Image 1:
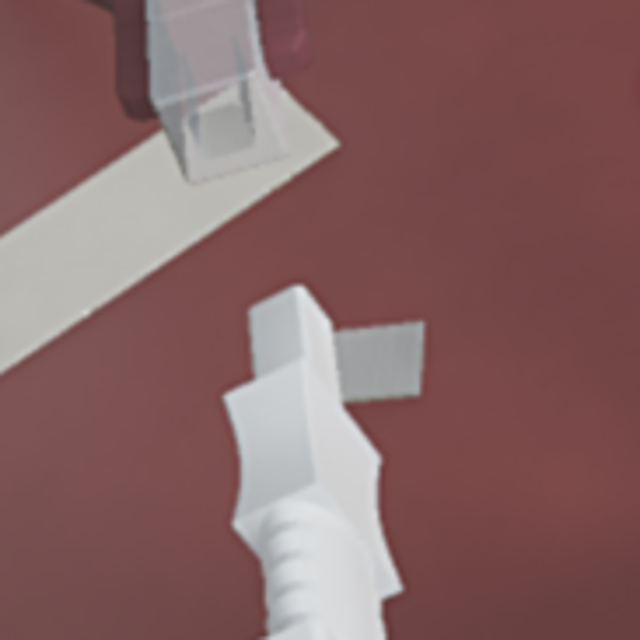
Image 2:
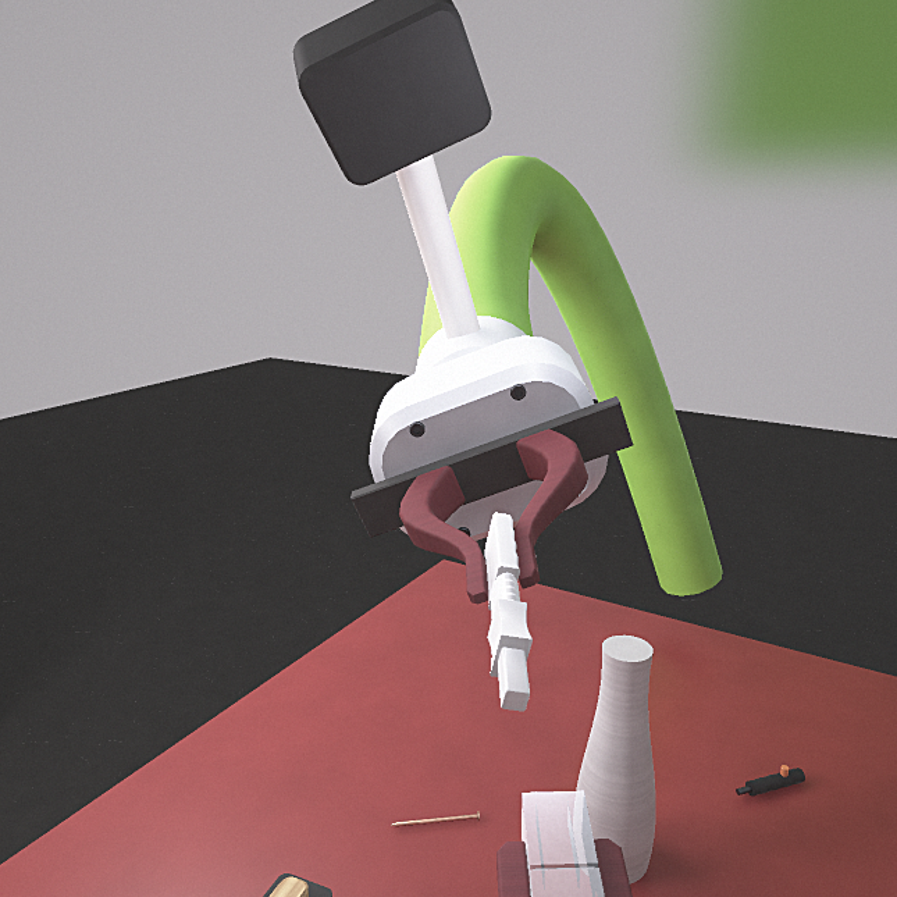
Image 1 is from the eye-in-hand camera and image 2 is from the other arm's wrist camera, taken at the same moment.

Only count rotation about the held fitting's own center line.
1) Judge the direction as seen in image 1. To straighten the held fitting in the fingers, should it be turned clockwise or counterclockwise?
clockwise
